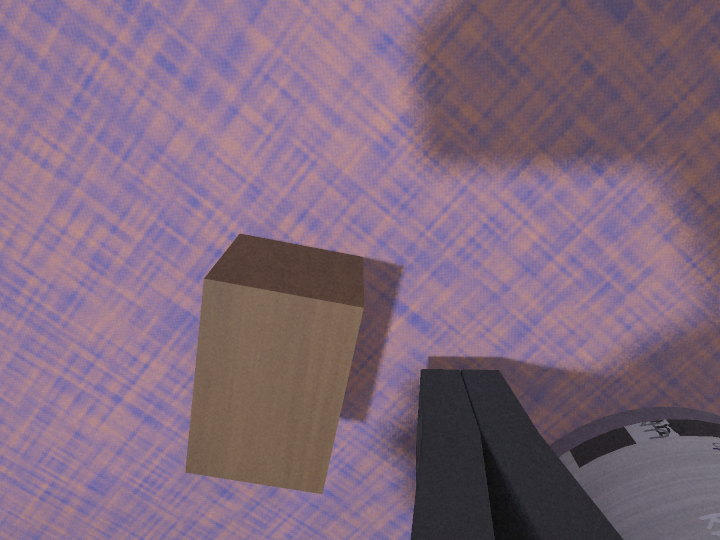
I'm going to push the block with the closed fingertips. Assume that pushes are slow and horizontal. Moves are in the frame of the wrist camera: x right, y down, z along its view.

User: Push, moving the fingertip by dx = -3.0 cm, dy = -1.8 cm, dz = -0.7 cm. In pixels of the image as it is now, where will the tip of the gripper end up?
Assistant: [324, 335]

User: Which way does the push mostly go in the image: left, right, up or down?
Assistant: left

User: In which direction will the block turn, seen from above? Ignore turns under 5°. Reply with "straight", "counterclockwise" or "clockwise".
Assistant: counterclockwise

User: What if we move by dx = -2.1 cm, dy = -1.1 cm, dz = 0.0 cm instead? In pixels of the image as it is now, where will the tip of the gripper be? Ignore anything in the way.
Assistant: [365, 363]

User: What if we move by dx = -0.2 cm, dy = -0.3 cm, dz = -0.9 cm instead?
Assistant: [453, 405]

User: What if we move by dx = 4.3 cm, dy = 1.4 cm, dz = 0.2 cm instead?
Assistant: [638, 467]
